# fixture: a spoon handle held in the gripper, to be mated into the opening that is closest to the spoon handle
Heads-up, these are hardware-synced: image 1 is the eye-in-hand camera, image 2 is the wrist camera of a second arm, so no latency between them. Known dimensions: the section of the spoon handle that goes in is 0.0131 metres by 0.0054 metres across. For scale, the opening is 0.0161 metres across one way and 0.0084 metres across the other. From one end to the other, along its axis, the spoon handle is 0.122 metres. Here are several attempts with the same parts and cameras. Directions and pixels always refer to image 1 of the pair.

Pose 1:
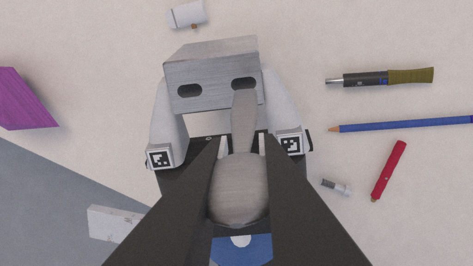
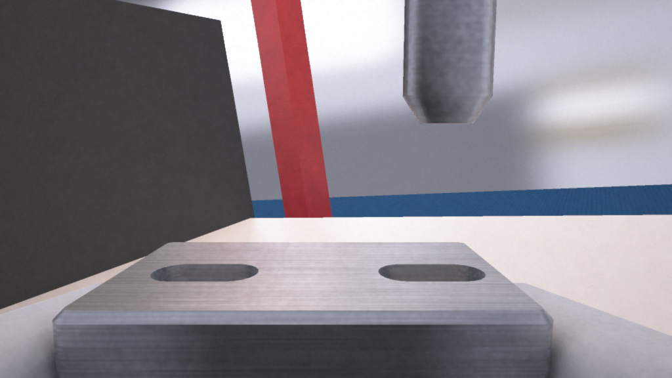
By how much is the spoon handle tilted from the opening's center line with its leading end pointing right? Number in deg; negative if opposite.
0
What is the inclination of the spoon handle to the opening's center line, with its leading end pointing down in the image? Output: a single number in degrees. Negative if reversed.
0
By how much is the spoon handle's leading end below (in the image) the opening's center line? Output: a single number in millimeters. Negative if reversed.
-1.5
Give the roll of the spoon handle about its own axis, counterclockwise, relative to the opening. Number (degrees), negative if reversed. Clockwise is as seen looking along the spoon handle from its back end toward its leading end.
-2
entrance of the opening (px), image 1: [243, 83]
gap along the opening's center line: 22.5 mm

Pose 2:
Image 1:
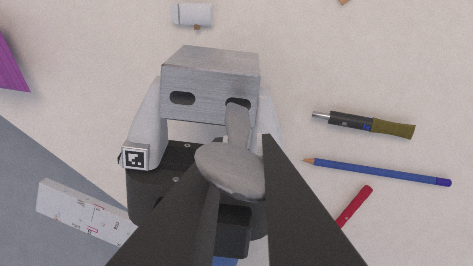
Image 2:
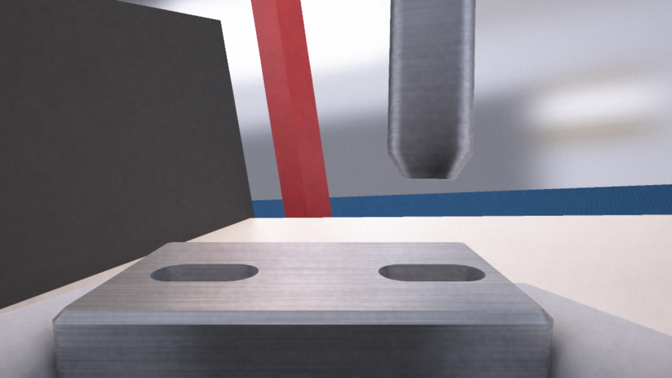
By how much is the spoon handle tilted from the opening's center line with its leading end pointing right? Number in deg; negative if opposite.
-1
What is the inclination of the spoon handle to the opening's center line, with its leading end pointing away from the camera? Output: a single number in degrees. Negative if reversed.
9
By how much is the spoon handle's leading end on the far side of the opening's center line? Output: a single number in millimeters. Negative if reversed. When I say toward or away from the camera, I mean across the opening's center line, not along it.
-2.6
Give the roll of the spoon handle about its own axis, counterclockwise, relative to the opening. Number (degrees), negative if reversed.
-14
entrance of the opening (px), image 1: [238, 104]
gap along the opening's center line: 14.0 mm
